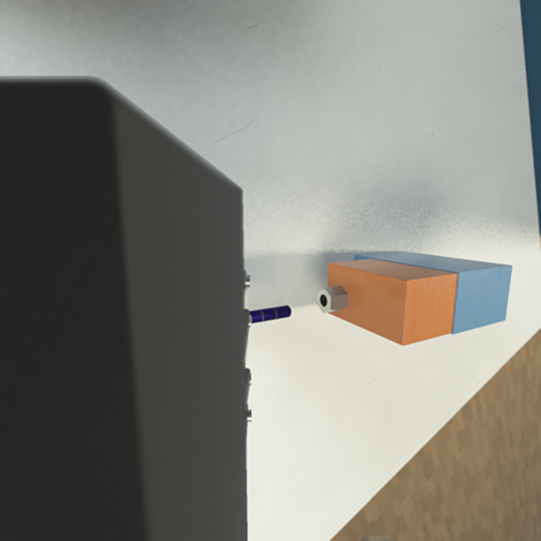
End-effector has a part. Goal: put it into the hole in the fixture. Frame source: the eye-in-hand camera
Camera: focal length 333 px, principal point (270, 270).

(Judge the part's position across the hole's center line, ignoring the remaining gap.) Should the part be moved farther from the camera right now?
Yes

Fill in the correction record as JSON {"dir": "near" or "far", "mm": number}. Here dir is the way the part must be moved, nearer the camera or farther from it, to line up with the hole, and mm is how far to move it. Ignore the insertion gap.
{"dir": "far", "mm": 1.9}

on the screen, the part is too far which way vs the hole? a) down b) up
a

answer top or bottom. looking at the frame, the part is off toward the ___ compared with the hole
bottom

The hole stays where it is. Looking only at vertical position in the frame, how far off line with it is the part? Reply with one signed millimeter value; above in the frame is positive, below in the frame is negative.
-2.6 mm
